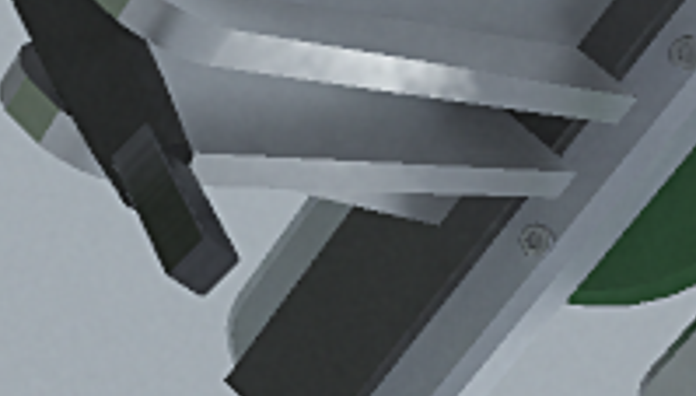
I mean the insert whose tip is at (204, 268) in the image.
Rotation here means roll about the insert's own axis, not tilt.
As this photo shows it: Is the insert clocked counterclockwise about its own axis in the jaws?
no
